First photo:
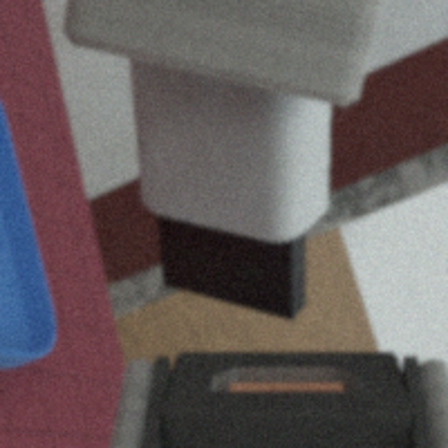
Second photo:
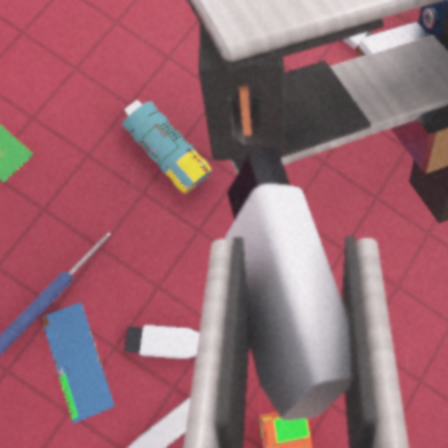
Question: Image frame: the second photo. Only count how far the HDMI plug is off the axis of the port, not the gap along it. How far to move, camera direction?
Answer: 4.7 mm toward the camera.
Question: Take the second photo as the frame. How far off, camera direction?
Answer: 4.7 mm too far from the camera.
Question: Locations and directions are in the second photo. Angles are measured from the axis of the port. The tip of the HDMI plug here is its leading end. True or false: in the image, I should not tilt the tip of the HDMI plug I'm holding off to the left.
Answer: True
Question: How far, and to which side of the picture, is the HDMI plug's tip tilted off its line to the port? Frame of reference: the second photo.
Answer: 11° to the left
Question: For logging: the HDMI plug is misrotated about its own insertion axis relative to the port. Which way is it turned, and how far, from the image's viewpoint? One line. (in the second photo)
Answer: clockwise 27 degrees
